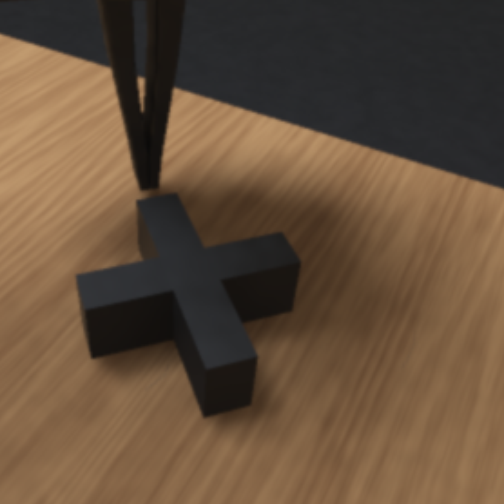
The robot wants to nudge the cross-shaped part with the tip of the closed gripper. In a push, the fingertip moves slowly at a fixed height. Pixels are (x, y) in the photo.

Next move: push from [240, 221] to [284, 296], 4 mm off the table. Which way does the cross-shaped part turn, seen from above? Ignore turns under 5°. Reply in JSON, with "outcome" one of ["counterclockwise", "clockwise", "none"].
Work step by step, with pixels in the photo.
In the photo, it goes mostly down.
The center of mass is at [188, 293]. Projected to the push's height, it's at [188, 310].
The push's line passes right of the center of mass.
Pushing down, right of the center of mass, turns it clockwise.
Answer: {"outcome": "clockwise"}
